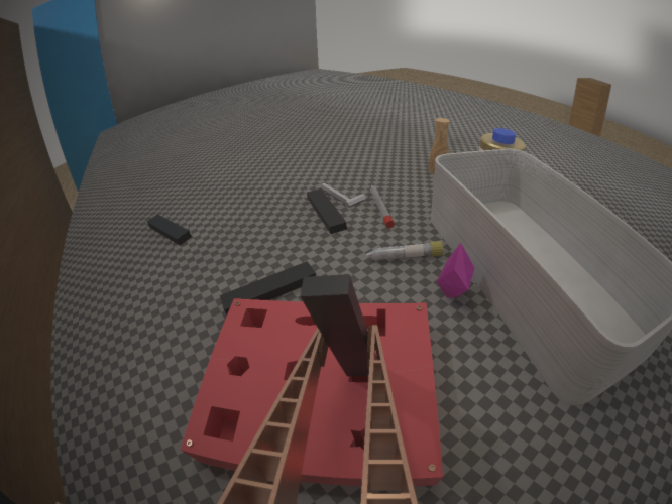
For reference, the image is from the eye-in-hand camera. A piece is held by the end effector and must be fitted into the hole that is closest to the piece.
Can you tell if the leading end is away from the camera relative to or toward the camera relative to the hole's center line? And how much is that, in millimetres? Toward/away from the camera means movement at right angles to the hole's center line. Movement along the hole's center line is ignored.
2.4 mm away

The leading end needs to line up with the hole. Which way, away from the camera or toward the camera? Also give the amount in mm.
2.4 mm toward

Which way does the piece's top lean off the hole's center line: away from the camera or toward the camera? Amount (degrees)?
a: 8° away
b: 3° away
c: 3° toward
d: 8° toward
d

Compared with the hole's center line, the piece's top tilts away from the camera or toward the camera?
Toward
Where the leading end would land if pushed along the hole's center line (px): [363, 371]
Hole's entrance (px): [365, 374]
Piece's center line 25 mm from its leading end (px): [354, 351]

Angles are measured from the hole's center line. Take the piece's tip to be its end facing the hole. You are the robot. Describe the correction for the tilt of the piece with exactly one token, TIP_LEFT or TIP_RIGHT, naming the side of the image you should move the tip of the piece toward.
TIP_LEFT

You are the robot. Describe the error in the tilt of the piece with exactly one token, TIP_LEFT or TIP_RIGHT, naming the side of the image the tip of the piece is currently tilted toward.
TIP_RIGHT
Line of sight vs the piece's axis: 24°
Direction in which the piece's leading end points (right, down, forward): [0.11, 0.69, 0.71]
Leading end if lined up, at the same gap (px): [365, 371]
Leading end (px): [362, 368]
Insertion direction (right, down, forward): [0.00, 0.80, 0.60]
